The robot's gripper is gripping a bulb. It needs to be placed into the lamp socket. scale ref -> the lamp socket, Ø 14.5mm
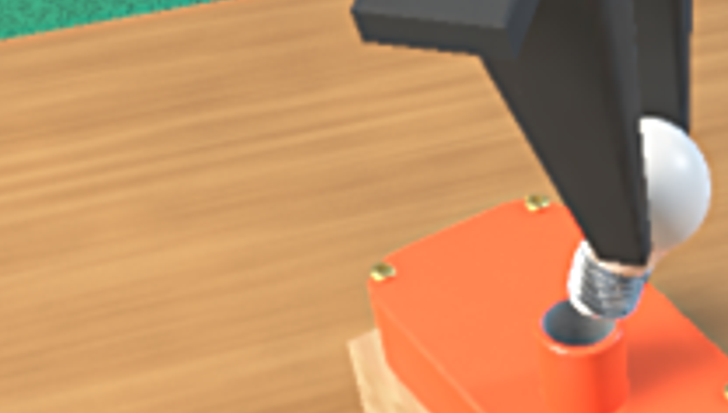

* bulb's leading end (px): (602, 294)
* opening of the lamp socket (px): (578, 321)
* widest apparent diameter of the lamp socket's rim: 76 px
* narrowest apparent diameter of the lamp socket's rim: 52 px
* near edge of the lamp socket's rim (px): (580, 348)
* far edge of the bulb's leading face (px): (601, 268)
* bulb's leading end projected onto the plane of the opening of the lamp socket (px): (604, 327)
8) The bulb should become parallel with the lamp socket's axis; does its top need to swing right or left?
left
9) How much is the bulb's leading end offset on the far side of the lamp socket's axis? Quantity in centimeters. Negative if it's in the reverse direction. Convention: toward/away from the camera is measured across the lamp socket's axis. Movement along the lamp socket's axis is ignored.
-0.19
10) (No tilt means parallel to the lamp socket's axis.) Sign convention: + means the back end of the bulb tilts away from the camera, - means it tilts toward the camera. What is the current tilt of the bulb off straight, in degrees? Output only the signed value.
-7
